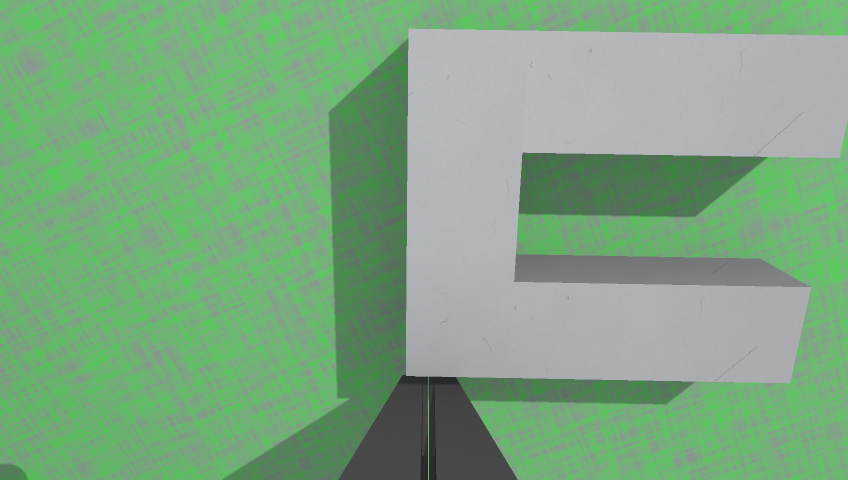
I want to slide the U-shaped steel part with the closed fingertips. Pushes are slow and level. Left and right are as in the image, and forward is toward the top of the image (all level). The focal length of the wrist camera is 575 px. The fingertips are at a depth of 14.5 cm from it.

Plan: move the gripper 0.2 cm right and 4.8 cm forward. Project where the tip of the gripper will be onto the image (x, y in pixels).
(436, 205)

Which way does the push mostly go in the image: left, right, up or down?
up

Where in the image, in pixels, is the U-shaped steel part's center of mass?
(582, 209)

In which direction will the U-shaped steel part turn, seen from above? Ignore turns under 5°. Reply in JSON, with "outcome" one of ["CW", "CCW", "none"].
{"outcome": "CW"}

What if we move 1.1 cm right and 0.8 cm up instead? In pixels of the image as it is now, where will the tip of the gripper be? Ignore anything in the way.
(476, 410)

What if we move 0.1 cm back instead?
(428, 395)

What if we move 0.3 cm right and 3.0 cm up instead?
(444, 472)
